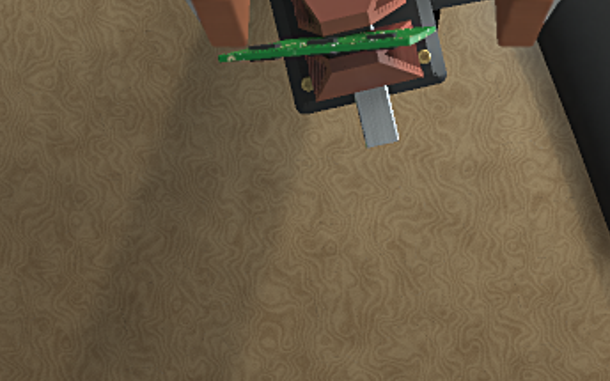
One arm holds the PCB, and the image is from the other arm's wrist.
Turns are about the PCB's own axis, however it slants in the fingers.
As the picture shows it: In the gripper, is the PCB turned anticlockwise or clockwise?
Clockwise
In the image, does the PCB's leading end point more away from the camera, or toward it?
Toward
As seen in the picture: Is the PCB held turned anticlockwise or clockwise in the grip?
Clockwise
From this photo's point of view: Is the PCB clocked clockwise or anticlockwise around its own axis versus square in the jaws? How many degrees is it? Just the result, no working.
Clockwise, 7 degrees
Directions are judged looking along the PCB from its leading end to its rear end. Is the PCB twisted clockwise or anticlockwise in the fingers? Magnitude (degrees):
Clockwise, 7 degrees
